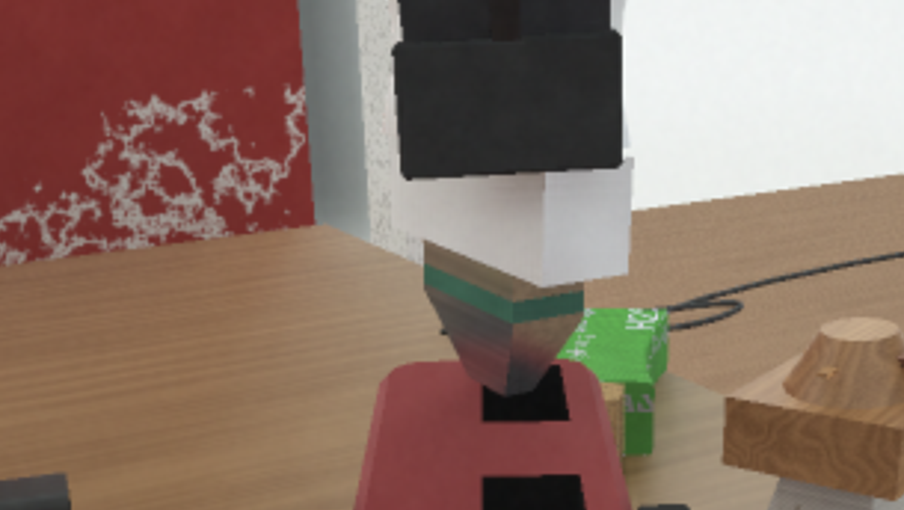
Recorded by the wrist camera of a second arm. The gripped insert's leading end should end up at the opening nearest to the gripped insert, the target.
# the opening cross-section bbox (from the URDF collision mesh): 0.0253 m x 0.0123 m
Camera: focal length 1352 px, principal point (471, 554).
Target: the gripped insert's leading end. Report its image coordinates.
(500, 383)
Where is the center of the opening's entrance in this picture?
(523, 392)
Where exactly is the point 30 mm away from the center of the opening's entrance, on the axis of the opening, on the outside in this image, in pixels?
(520, 185)
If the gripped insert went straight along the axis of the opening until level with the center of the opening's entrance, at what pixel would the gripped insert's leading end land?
(500, 392)
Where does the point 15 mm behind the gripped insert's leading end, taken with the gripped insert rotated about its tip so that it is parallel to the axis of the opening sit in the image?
(498, 283)
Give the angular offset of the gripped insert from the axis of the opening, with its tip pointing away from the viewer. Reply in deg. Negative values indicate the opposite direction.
0
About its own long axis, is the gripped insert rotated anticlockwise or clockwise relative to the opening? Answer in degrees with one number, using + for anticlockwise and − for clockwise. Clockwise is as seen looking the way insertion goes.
31
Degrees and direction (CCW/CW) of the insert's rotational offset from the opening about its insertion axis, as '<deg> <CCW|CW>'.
31 CCW
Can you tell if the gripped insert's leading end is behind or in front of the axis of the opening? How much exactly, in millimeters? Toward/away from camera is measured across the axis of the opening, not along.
0.3 mm behind
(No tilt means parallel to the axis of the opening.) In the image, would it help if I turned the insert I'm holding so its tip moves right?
Yes
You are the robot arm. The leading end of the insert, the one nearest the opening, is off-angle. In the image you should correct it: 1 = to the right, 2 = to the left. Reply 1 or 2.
1
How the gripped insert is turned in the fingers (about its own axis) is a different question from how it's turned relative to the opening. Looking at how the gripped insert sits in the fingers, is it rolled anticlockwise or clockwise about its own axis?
Anticlockwise
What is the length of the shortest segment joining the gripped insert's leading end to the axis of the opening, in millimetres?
3.4
